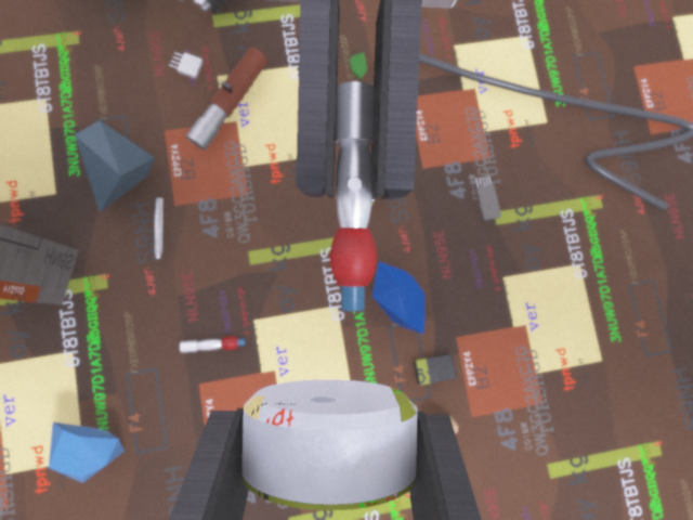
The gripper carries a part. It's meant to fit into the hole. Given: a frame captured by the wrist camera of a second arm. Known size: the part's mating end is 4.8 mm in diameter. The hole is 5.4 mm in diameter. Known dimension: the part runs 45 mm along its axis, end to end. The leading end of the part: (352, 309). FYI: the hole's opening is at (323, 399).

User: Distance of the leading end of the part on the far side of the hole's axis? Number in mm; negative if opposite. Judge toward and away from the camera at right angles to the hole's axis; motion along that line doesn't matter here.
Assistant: -0.4

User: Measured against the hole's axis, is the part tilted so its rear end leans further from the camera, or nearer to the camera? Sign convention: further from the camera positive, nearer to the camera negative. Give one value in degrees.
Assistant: -3

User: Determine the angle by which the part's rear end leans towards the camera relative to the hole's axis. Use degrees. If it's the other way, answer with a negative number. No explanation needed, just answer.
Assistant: +3

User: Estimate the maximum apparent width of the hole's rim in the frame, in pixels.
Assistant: 27

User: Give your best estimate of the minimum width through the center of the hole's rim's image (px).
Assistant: 6

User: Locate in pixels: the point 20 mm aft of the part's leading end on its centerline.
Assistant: (353, 211)

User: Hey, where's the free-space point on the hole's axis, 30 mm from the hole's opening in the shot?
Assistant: (326, 251)

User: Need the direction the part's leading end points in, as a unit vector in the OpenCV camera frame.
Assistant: [-0.01, 1.00, 0.02]

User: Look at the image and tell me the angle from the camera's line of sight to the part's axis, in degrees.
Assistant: 83

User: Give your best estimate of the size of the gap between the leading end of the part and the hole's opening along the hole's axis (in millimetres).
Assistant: 18.3

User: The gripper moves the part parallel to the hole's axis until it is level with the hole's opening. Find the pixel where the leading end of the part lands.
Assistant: (350, 400)

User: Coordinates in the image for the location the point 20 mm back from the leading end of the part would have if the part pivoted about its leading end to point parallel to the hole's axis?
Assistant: (354, 211)
